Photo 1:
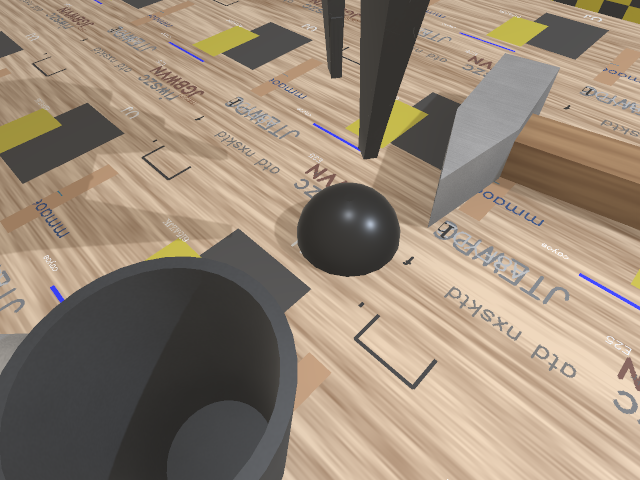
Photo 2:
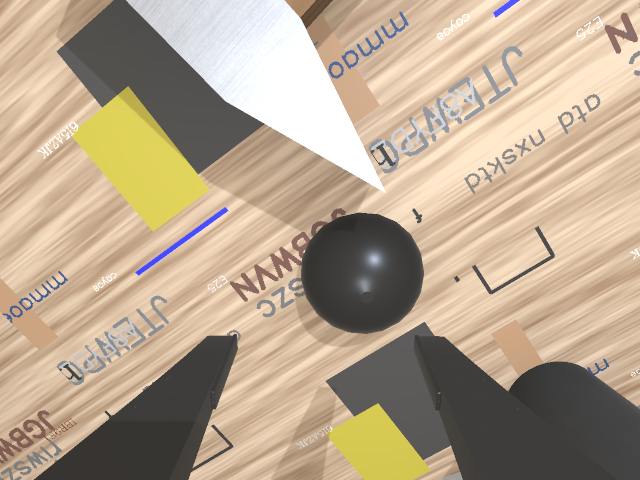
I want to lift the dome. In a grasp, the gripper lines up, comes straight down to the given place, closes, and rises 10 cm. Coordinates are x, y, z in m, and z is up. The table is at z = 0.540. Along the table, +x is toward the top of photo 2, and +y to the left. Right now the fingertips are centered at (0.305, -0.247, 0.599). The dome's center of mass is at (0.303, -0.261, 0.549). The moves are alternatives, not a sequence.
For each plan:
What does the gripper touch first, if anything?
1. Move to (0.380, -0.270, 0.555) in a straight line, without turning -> The hammer
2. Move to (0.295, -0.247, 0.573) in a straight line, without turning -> Nothing
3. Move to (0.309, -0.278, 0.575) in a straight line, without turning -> Nothing
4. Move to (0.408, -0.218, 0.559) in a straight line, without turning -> The hammer
